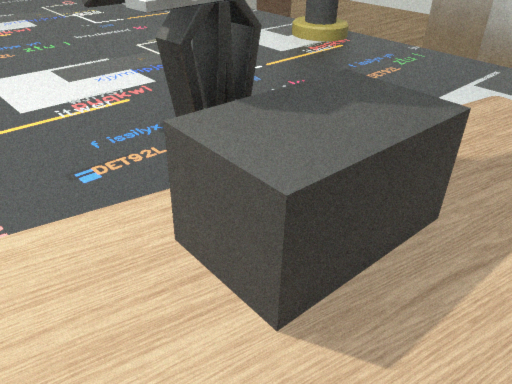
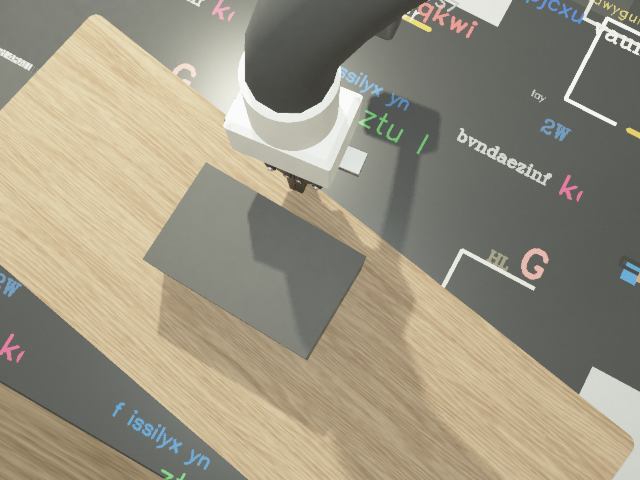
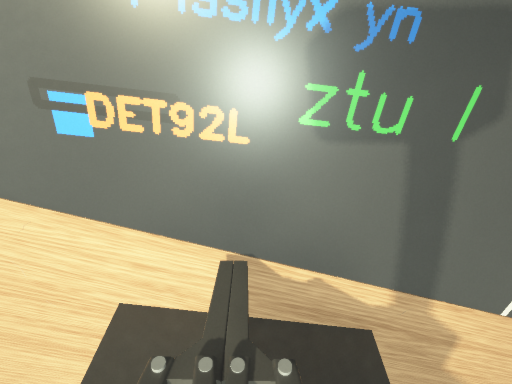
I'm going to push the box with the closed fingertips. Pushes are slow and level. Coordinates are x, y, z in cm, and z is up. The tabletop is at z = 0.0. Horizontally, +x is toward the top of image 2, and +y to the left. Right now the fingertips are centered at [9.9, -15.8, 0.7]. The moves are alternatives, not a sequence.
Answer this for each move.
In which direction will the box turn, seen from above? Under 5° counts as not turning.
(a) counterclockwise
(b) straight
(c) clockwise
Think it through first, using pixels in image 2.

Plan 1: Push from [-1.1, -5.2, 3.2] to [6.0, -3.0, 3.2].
Center of mass: [258, 265]
Path: [169, 304] to [146, 220]
Looking along the push, its line passes 7.9 cm left of the center of mass.
Pushing on the left turns it clockwise.
Answer: c

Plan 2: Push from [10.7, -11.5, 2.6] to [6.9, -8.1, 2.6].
Center of mass: [258, 265]
Path: [249, 167] to [208, 210]
Looking along the push, its line passes 6.5 cm right of the center of mass.
Pushing on the right turns it counterclockwise.
Answer: a
